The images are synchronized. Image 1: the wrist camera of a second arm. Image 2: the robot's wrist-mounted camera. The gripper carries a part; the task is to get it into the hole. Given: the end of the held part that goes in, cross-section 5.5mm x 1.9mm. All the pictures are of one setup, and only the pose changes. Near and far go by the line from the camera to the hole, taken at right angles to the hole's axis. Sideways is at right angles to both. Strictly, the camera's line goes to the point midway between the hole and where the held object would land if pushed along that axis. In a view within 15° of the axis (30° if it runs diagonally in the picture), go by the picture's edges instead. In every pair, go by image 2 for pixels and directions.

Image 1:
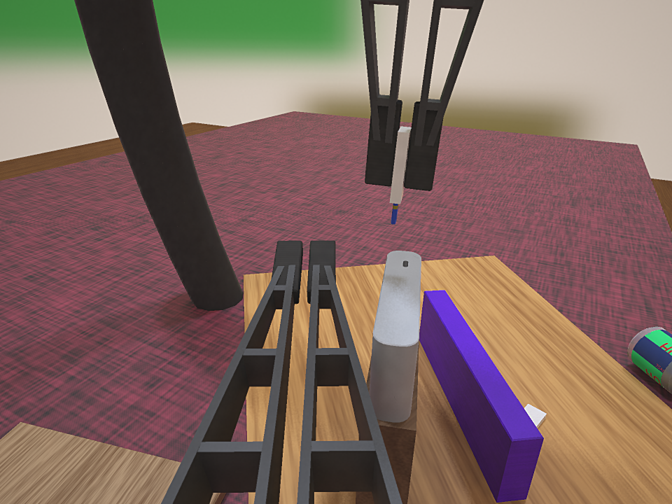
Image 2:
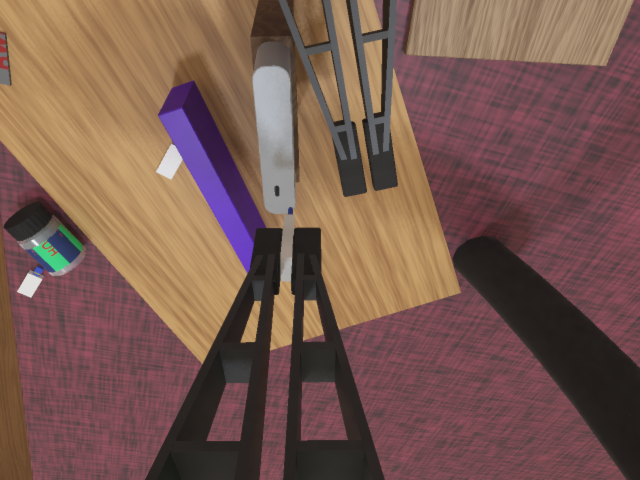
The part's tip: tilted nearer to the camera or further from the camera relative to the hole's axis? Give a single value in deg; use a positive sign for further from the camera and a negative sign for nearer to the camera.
0
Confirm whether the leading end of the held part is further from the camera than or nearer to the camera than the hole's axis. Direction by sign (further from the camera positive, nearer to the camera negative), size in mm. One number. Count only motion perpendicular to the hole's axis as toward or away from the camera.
-1.4
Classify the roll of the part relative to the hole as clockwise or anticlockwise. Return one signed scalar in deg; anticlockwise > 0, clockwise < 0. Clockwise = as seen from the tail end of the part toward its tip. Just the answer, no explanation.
-2
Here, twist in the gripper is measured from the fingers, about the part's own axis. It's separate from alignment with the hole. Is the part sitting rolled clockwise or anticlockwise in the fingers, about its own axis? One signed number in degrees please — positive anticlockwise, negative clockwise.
-2
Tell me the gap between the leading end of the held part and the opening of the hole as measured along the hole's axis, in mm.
18.1

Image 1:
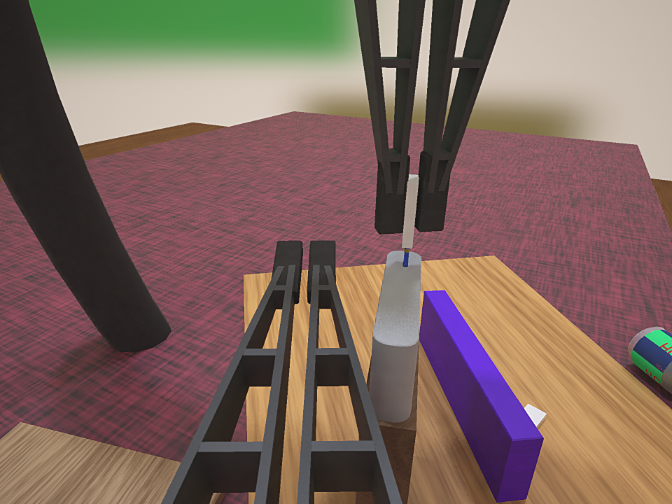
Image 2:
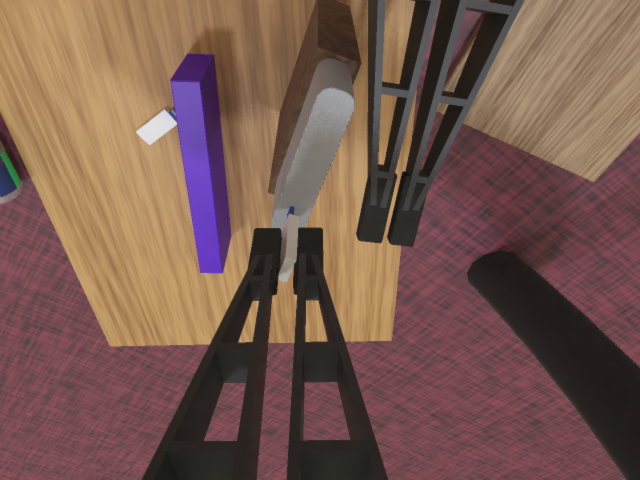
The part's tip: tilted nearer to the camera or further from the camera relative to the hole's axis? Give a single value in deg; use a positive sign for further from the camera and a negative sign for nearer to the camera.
0
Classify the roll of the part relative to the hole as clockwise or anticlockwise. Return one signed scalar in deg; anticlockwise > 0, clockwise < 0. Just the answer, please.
0
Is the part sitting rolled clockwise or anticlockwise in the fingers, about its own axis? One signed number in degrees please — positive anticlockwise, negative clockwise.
-20
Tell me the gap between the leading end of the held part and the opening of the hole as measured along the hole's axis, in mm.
0.2

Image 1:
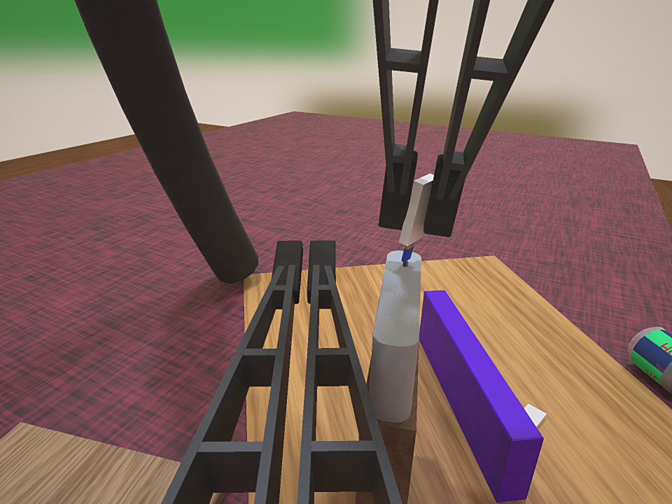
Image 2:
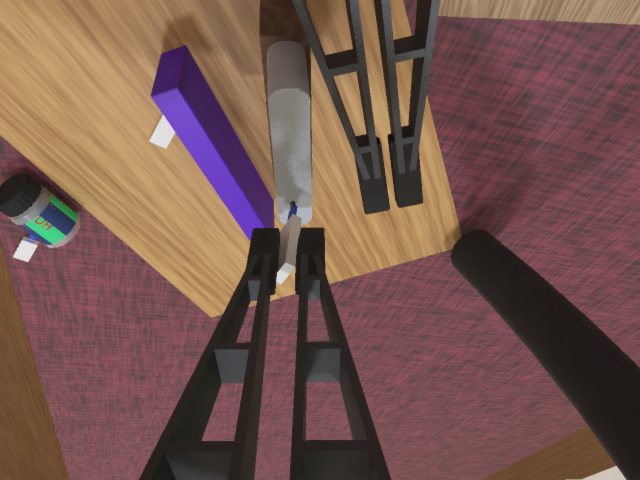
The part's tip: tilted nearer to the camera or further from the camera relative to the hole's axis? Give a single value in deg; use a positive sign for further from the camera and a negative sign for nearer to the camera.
6
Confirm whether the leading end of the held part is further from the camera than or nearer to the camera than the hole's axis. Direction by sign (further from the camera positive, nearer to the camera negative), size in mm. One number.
-0.1
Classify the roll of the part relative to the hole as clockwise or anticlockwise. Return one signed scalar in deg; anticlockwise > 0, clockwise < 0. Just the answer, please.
-30
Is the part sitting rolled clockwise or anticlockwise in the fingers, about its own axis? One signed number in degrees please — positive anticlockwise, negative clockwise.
-30
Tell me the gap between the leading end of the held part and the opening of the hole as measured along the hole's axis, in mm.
2.1

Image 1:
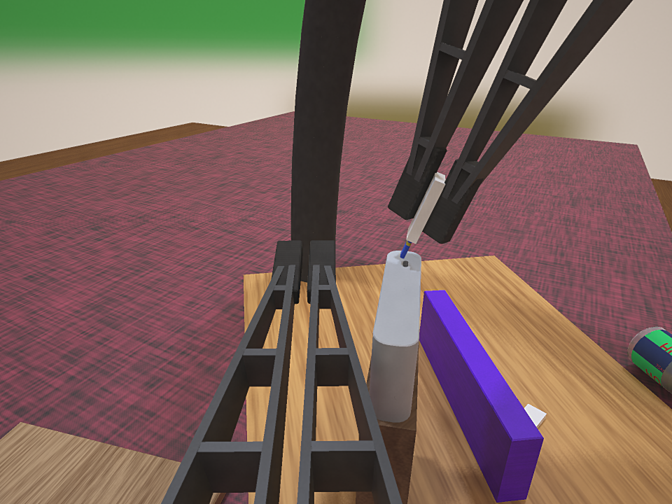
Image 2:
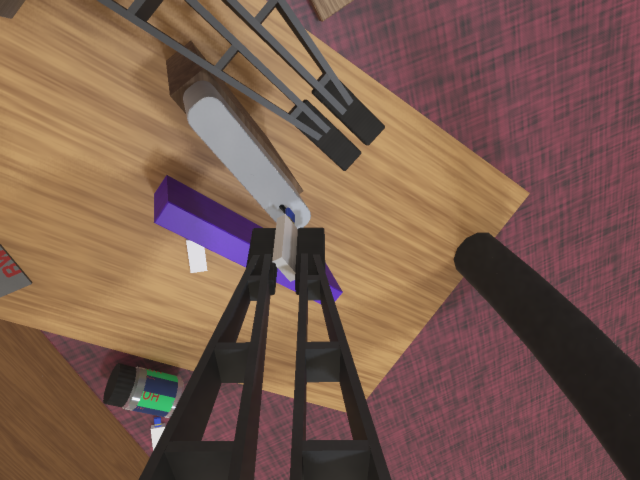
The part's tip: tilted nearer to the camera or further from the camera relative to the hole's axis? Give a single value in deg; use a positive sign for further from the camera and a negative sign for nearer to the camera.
-2
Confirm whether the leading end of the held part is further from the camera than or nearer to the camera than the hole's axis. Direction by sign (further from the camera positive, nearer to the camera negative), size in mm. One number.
0.9
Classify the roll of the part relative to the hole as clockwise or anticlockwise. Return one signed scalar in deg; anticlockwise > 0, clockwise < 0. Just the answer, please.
-1
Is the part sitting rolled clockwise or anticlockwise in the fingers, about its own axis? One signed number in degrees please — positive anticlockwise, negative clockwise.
31
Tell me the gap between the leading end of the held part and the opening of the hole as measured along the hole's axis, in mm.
3.0

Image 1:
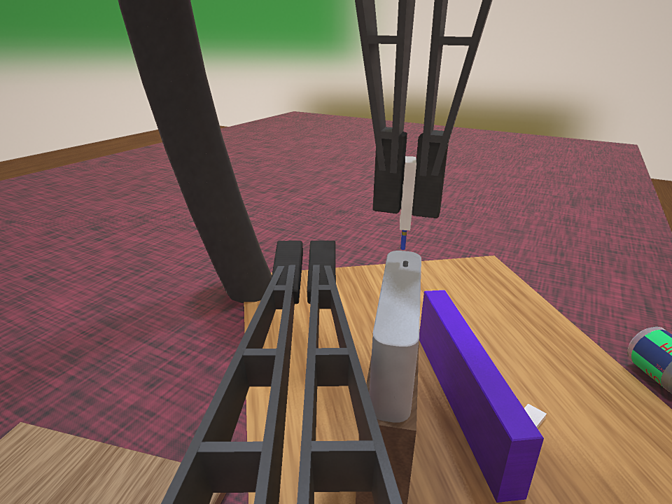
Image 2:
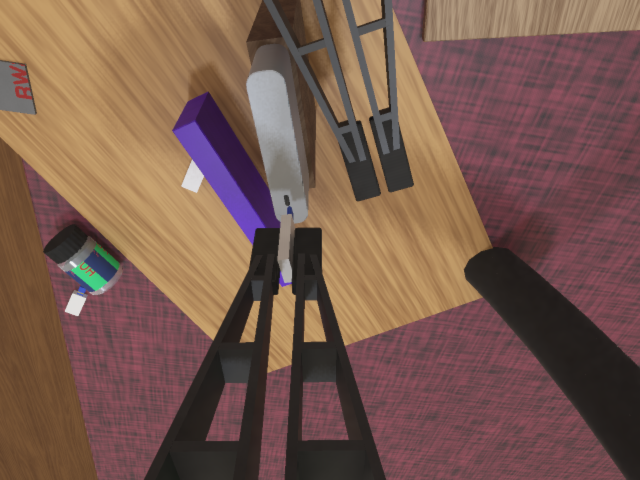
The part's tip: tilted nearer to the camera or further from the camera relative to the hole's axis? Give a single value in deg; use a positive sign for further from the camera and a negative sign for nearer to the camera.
-2
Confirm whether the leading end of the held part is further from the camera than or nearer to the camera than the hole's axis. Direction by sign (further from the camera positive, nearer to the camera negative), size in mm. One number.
0.6
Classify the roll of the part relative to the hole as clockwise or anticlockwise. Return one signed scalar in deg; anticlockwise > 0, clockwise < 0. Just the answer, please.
3
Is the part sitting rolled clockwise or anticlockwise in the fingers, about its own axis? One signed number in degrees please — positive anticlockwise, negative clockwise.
10
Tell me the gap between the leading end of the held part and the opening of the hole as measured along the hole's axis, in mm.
6.8

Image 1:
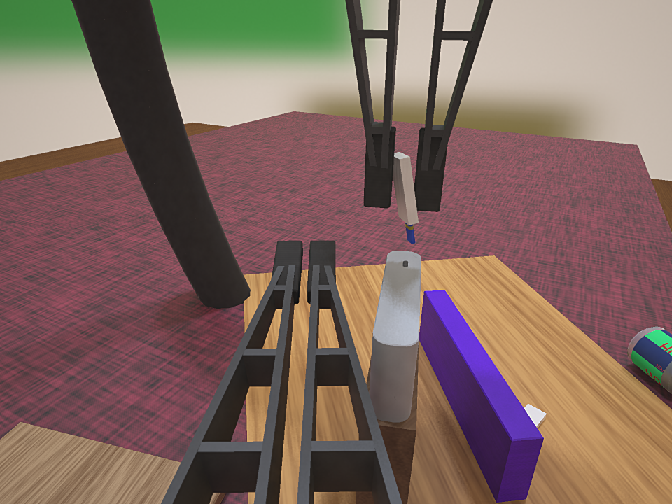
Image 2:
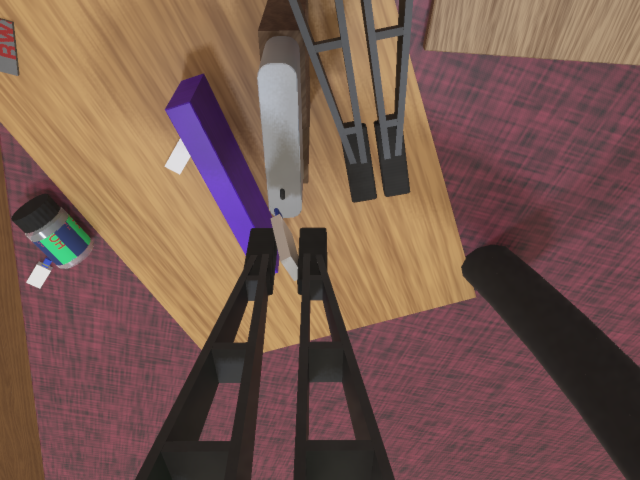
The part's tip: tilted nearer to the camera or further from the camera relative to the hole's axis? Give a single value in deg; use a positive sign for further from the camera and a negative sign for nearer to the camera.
2
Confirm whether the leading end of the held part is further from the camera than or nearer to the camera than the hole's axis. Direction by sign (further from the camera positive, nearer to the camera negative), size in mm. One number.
3.4
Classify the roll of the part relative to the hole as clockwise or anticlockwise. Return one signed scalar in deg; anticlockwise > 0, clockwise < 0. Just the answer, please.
23
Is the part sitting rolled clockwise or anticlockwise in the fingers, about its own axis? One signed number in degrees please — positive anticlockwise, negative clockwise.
23
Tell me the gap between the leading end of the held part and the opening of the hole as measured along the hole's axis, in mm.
8.7
